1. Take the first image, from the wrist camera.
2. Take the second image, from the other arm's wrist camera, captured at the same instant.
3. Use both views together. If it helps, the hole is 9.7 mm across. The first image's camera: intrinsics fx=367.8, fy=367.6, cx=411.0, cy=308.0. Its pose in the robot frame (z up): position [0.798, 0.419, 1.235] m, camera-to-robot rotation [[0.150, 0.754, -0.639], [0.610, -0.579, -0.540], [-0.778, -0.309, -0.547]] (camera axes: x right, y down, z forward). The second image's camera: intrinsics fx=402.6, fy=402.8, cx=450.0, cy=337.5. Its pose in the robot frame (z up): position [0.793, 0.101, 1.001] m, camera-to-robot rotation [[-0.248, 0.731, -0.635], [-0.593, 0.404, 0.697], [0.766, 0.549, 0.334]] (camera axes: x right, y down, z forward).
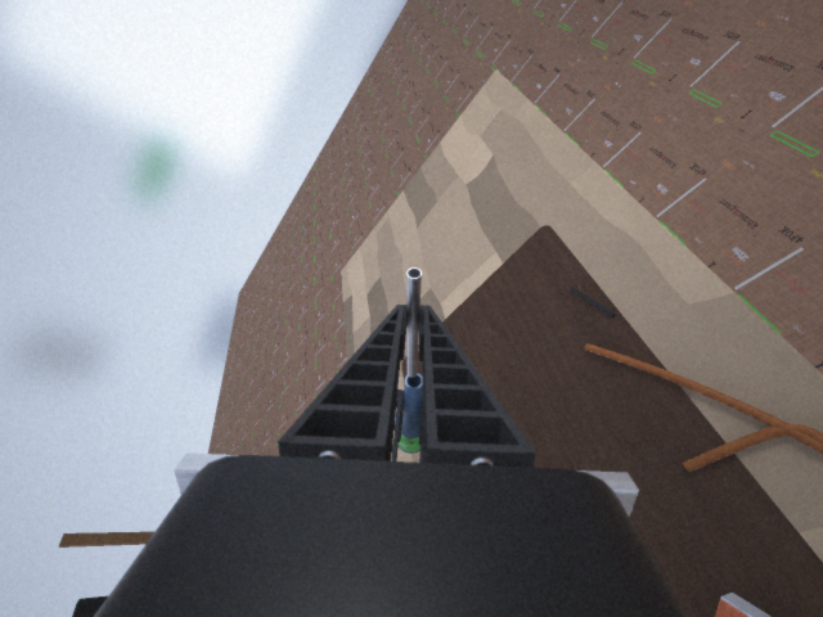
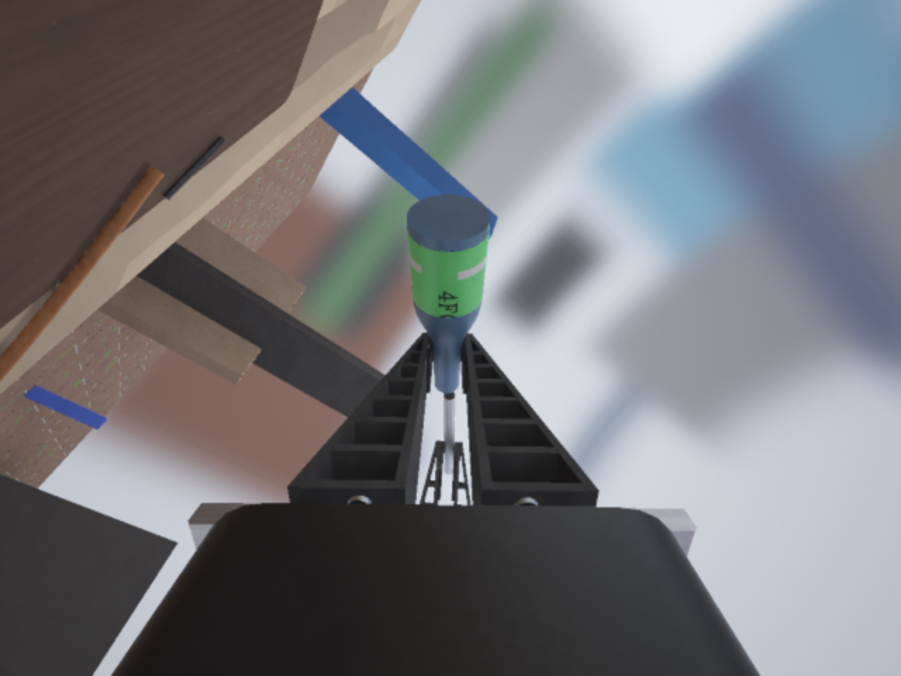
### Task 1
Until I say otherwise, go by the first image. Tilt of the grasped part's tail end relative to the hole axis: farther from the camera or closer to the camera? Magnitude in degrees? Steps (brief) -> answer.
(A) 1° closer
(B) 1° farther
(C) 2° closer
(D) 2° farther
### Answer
Tip at (412, 372)
50 mm back along its center line: (413, 328)
If it were straight, that would be at (413, 325)
The difference has a component of 2.6 px closer to the camera
At about 1.46 px/mm, that's 2.6 / 1.46 = 1.8 mm
Its tail end leans asin(1.8 / 50) = 2° that way, so its tip points farther from the camera
Answer: C
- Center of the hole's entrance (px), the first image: (414, 380)
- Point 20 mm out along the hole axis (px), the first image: (414, 364)
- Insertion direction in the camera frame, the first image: [-0.02, 0.65, 0.76]
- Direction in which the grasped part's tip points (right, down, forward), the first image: [-0.01, 0.62, 0.78]
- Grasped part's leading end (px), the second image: (449, 395)
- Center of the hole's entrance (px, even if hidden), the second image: (446, 383)
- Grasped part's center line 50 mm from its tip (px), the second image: (449, 440)
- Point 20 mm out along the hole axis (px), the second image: (446, 403)
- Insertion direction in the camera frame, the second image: [0.01, -0.65, -0.76]
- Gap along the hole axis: 10.8 mm
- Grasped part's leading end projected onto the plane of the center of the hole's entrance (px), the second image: (449, 383)
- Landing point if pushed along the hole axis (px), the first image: (411, 381)
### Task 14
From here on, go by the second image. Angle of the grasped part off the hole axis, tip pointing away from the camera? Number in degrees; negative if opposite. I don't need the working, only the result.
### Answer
2
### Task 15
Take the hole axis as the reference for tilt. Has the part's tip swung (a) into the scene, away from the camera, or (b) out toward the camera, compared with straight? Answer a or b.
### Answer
a
